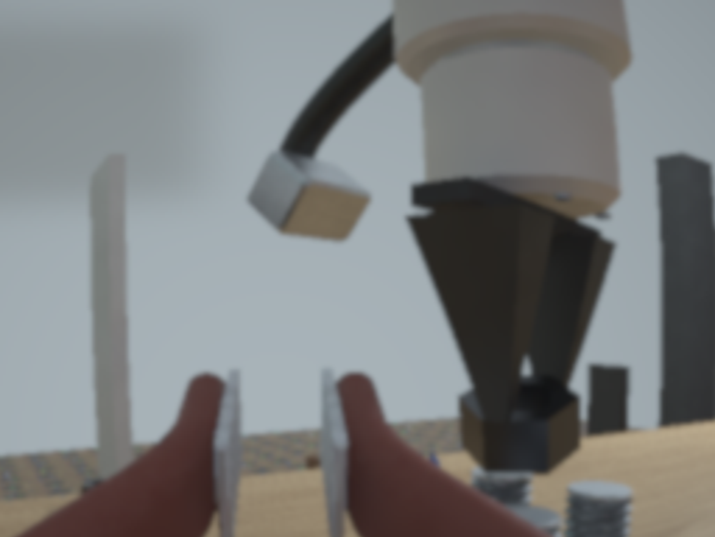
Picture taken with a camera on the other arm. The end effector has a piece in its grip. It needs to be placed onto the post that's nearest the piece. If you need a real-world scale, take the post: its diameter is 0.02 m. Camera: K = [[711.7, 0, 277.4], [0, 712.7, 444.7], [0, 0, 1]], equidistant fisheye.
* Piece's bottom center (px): [520, 448]
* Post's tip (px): [502, 470]
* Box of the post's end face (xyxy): [472, 465, 531, 476]
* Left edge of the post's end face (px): [473, 469]
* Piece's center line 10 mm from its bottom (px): [519, 418]
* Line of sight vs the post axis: 79.0 deg
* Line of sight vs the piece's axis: 62.0 deg
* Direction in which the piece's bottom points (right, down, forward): [0.18, 0.88, 0.43]
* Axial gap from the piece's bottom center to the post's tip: 0.0073 m
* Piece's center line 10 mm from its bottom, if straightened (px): [521, 415]
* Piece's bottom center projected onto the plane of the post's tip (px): [519, 472]
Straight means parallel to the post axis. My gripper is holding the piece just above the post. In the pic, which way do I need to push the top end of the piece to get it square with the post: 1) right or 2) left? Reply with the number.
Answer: 1
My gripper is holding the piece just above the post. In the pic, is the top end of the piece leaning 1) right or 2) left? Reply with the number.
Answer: 2
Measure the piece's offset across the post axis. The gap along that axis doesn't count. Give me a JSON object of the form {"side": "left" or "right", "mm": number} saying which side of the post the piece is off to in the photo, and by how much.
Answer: {"side": "right", "mm": 5.5}
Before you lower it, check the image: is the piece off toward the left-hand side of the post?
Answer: No
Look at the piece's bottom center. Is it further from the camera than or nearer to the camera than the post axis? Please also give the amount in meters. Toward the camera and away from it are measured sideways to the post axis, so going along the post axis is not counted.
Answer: Unclear from this view: somewhere between 0.0090 m nearer and 0.0100 m further. I'd look again from closer, or from another side.
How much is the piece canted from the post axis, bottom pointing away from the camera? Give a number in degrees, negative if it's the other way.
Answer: 18.8
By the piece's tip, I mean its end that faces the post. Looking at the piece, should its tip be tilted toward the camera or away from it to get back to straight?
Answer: toward
